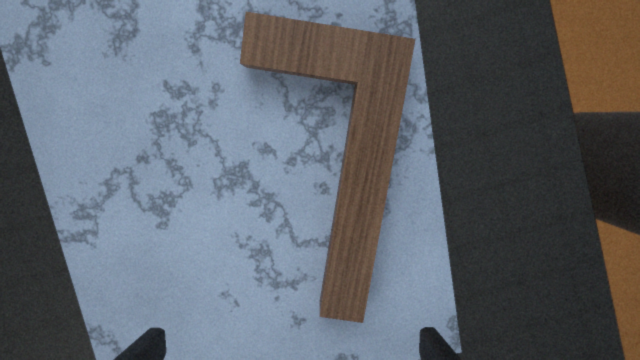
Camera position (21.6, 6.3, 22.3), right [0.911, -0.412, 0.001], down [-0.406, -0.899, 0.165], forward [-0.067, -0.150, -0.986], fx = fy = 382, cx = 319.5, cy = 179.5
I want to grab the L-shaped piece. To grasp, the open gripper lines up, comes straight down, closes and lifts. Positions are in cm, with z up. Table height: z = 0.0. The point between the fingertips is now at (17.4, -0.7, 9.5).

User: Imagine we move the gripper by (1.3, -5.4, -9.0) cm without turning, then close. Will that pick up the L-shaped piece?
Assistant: No

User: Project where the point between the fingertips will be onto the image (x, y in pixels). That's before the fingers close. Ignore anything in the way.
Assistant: (357, 321)

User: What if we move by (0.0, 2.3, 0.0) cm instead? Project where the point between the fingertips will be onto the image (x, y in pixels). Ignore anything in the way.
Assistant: (265, 286)
